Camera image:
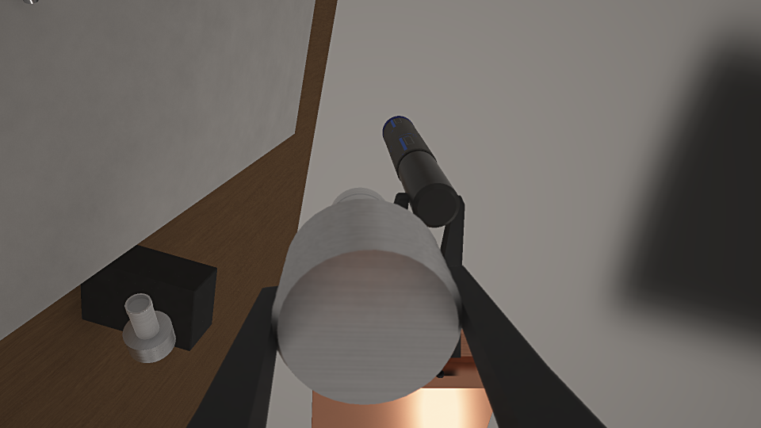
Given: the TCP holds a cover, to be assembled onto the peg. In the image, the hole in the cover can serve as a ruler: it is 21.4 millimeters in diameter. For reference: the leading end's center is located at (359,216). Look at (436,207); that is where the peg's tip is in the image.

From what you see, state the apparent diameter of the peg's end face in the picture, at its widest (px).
39 px
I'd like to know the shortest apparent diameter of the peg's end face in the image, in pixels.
35 px
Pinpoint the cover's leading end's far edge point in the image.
(368,242)
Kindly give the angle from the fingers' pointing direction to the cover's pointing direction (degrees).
3.8 degrees
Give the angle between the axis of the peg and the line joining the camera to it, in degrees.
25.1 degrees
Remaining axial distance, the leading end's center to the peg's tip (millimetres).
4.1 mm
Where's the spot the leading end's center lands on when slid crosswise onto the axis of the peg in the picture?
(438,211)
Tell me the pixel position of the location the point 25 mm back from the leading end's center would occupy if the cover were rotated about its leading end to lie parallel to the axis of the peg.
(362,242)
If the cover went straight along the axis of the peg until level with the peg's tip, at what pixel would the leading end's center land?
(359,212)
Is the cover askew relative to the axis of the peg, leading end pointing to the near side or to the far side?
Far side
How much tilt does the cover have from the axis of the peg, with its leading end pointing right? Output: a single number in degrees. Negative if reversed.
0.0
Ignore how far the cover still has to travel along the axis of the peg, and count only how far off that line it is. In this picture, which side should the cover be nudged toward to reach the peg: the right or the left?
It should be nudged toward the right.
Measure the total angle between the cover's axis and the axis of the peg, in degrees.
2.9 degrees
